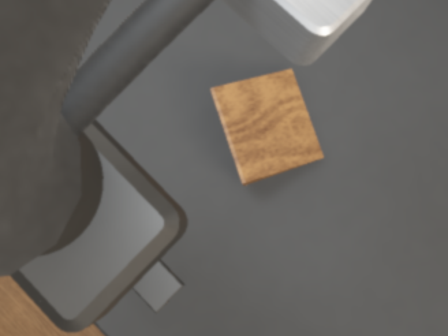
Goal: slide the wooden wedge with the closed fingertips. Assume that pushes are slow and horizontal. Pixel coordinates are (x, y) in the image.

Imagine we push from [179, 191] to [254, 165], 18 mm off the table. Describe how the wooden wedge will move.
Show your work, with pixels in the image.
In the image, it goes mostly right.
The center of mass is at [256, 128].
The push's line passes below the center of mass.
Pushing right, below the center of mass, turns it counterclockwise.
Answer: It slides, and turns counterclockwise by about 25° (seen from above).
